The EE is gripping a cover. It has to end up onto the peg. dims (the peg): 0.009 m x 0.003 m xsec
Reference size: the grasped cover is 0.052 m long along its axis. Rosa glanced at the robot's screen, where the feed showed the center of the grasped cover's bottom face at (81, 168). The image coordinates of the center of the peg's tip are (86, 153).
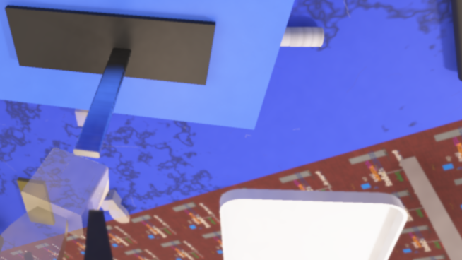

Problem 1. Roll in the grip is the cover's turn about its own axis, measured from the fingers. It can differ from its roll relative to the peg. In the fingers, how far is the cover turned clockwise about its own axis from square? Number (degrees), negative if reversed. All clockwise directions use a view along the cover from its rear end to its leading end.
0

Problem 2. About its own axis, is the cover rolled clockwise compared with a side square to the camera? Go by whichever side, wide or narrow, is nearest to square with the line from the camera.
No
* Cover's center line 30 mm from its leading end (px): (27, 256)
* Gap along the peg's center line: 6.3 mm
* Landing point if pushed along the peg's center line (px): (87, 153)
